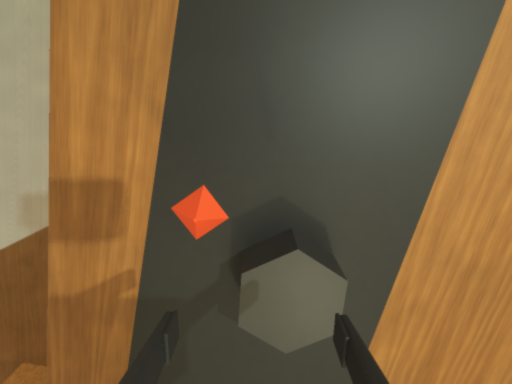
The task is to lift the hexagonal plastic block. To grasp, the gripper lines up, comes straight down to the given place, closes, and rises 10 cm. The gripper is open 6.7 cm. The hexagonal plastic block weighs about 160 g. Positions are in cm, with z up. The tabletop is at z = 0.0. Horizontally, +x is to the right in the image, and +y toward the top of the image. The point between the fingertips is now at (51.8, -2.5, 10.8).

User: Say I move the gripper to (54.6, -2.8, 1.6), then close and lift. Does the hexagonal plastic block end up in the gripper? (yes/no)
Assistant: no

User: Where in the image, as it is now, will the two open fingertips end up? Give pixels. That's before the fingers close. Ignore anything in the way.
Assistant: (249, 240) and (339, 242)

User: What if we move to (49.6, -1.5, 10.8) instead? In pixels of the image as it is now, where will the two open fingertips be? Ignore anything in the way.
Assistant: (125, 301) and (283, 304)

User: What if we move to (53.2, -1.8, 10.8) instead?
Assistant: (210, 308) and (368, 311)

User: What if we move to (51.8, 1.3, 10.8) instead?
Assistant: (172, 241) and (340, 243)

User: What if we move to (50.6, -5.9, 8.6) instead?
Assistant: (171, 347) and (295, 350)
